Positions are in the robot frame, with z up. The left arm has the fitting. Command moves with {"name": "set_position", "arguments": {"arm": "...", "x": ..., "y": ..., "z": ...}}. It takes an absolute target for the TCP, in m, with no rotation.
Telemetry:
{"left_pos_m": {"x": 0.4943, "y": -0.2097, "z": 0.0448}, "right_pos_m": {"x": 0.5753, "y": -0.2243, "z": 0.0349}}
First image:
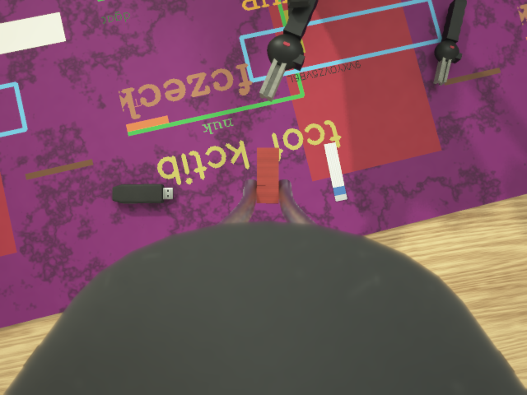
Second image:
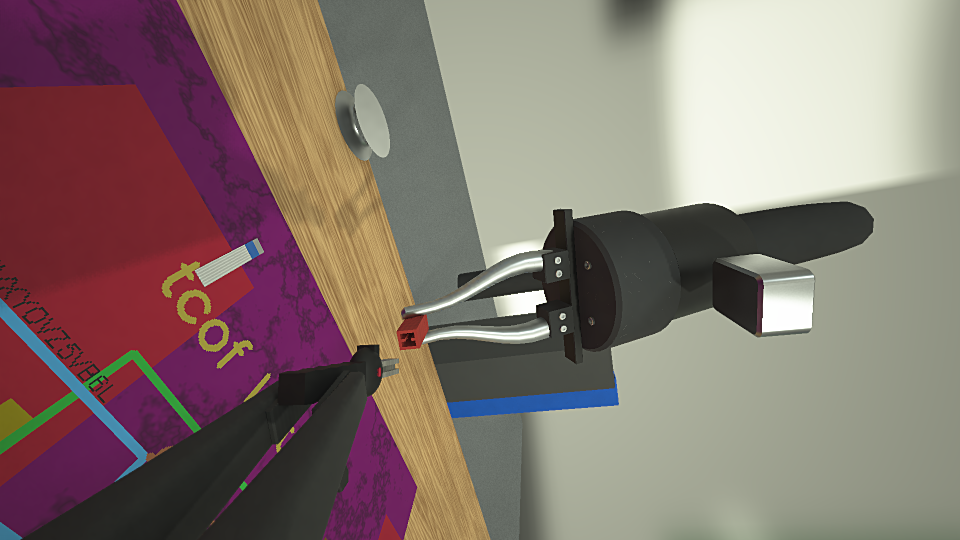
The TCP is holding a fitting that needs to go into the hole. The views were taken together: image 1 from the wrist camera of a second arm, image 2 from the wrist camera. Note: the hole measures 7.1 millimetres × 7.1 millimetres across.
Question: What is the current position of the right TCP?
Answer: {"x": 0.5753, "y": -0.2243, "z": 0.0349}
